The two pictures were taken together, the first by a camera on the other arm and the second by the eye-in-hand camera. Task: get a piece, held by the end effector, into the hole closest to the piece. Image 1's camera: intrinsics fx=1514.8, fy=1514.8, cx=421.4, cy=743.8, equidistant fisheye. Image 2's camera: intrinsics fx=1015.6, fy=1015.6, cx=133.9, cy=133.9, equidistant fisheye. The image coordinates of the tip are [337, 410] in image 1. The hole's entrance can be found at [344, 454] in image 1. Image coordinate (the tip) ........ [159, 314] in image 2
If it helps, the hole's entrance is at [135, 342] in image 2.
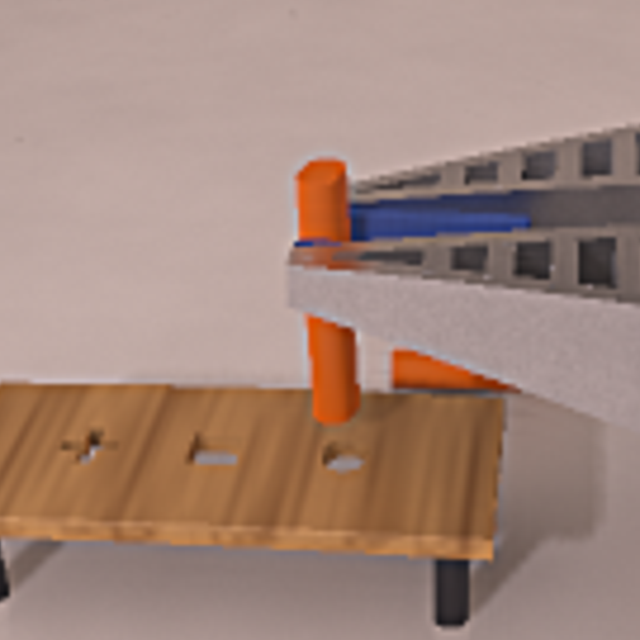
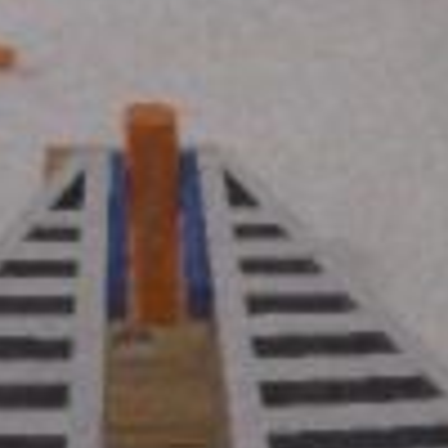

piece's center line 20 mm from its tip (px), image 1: [328, 285]
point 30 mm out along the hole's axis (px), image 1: [337, 260]
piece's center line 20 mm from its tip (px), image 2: [154, 212]
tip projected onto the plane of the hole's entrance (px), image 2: [158, 336]
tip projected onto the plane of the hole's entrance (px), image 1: [338, 439]
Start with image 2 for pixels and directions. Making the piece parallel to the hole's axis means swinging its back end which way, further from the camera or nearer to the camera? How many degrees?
1° nearer
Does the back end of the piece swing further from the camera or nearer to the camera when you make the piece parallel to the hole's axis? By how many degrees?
1° nearer
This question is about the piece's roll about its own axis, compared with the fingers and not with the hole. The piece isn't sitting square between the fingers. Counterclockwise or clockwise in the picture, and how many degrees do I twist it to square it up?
Counterclockwise, 17°
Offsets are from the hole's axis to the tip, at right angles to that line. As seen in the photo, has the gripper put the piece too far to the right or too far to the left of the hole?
It has put it too far to the right.
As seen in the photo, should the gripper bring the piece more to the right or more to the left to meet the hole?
It should bring it more to the left.
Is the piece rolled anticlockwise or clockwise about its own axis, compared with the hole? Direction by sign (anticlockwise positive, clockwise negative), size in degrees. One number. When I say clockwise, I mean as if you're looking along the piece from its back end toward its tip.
-17
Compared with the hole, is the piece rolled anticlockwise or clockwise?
clockwise
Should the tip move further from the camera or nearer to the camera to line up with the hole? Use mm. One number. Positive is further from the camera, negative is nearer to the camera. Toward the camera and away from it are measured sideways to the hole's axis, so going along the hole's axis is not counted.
-1.5
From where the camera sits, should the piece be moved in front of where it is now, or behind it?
in front
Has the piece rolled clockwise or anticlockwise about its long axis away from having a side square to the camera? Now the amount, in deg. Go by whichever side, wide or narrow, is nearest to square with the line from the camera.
Hard to tell from this view: somewhere between 27° clockwise and 5° anticlockwise. A closer look or another angle would help.
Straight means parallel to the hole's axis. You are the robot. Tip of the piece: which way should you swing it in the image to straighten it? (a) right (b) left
b
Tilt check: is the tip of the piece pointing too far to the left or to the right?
right
